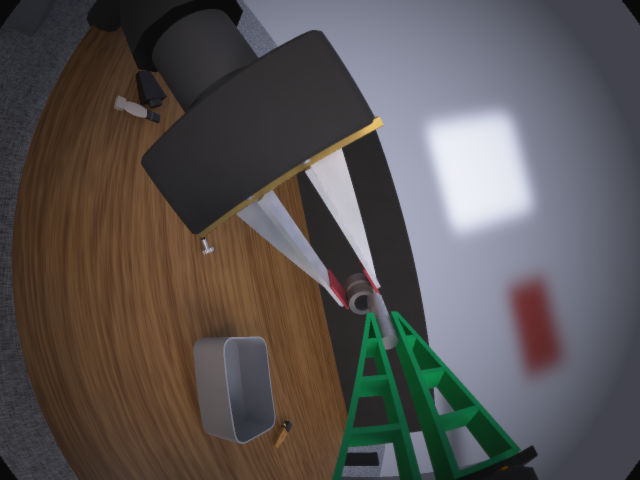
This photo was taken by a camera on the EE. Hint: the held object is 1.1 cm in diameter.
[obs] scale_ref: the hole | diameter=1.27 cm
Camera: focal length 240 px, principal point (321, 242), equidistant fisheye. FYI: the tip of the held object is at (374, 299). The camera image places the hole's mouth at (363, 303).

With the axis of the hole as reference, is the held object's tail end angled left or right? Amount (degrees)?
0 deg

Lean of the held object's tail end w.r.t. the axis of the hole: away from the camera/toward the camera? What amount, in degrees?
0 deg

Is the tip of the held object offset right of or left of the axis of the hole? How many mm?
Right, 8.2 mm

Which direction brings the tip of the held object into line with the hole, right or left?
Left

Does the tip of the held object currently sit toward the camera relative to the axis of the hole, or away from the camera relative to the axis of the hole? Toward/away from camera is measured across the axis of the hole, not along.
Toward
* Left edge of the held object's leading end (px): (366, 301)
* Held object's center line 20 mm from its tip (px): (380, 316)
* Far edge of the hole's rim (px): (365, 309)
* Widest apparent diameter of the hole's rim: 18 px
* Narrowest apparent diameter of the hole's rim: 14 px
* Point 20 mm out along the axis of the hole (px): (367, 320)
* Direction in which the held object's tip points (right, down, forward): [0.00, -0.34, 0.94]
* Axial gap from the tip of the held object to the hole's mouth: 2.8 mm
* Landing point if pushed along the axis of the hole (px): (373, 297)
